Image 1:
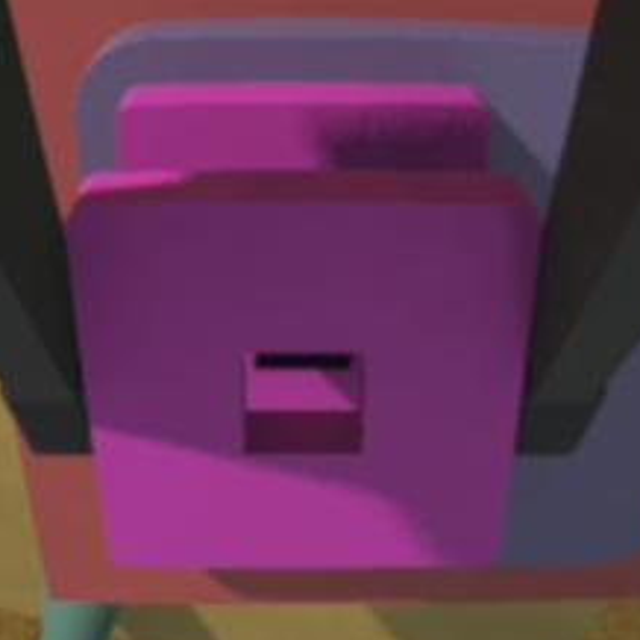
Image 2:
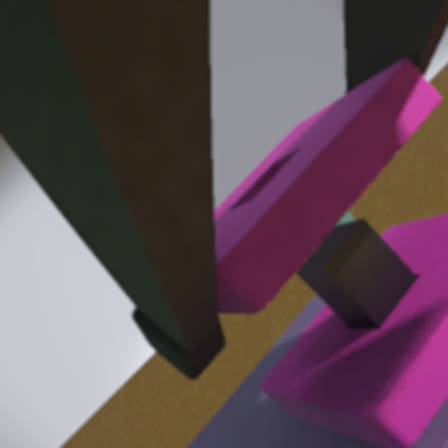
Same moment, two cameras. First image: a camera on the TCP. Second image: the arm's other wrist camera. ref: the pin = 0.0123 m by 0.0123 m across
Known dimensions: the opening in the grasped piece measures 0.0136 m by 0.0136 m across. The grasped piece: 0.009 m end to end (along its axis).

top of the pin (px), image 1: [302, 328]
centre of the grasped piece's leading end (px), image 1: [303, 362]
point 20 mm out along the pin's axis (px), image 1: [302, 421]
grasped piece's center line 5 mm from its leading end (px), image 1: [303, 385]
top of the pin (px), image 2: [328, 245]
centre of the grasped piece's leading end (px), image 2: [298, 215]
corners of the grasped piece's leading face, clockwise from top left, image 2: [321, 155], [446, 94], [259, 315], [177, 314]
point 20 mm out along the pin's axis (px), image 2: [251, 166]
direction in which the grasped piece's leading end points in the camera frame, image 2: [0.68, 0.70, 0.21]
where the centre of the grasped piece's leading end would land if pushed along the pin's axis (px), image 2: [327, 245]
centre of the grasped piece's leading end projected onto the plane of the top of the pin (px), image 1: [303, 328]
